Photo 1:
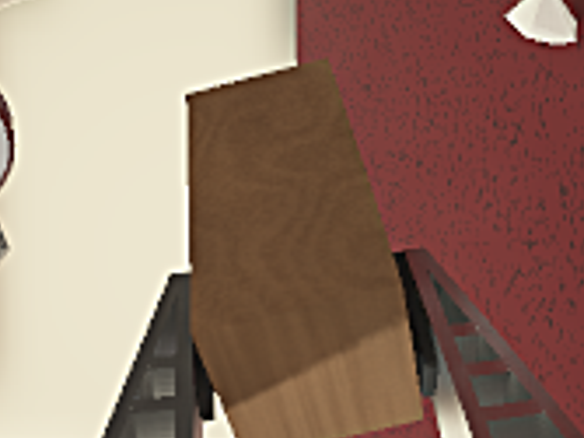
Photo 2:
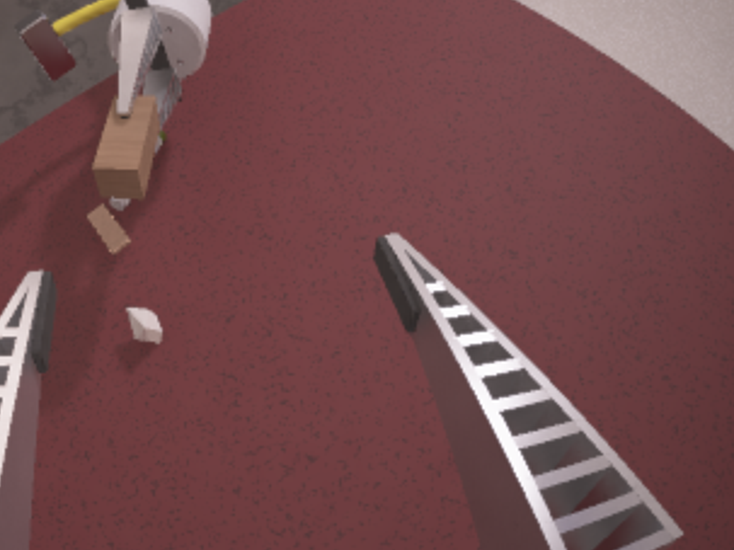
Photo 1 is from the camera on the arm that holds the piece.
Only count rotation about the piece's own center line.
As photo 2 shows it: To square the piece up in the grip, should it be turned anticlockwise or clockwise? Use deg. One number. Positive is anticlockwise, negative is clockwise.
+10

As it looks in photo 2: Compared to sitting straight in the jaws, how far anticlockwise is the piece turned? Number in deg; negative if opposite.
-10

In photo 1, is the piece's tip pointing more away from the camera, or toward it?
away

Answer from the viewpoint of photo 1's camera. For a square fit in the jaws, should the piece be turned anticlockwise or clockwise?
clockwise
